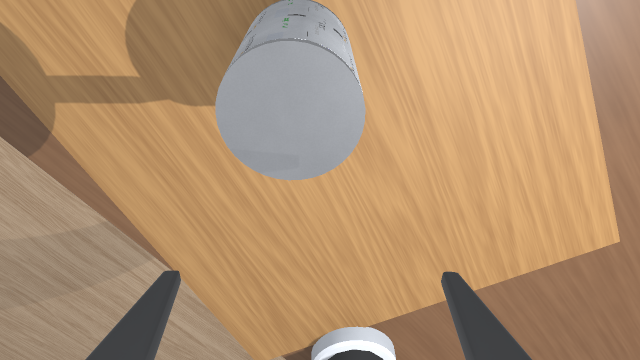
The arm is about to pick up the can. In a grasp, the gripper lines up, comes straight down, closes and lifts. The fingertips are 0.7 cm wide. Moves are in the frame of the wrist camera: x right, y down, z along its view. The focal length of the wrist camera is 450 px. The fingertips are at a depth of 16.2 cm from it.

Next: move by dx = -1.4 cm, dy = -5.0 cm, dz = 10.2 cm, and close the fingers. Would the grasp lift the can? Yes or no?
No

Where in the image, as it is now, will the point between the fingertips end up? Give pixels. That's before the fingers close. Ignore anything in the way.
[290, 153]
